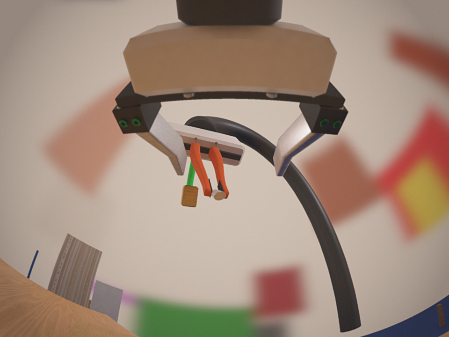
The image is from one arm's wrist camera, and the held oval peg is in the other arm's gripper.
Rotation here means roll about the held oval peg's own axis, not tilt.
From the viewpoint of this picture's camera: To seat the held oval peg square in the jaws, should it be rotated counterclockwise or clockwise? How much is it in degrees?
Clockwise, 27.2 degrees

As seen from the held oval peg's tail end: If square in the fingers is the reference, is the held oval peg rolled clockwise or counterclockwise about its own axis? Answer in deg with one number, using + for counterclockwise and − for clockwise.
-27.2

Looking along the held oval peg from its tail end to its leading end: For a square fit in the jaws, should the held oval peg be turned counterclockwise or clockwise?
Counterclockwise

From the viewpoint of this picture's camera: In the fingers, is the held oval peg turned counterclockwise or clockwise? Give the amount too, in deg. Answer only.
Counterclockwise, 27.2 degrees
